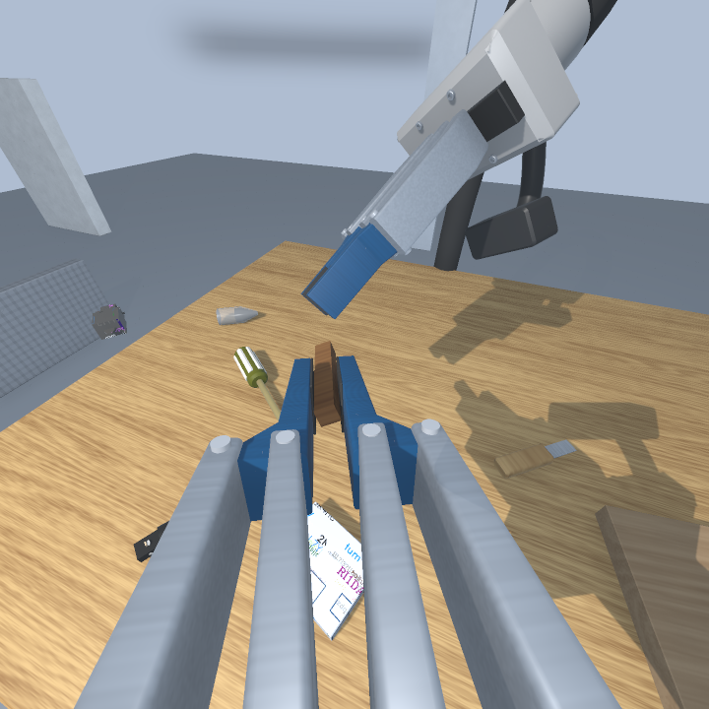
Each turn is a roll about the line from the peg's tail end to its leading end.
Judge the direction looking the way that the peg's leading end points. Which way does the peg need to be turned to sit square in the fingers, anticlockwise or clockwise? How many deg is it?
clockwise, 18°
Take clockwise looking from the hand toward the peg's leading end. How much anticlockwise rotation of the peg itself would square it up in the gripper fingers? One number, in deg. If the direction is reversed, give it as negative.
-18
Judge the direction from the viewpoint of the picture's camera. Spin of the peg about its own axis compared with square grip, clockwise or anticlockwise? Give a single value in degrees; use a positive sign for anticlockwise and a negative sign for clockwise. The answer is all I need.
+18
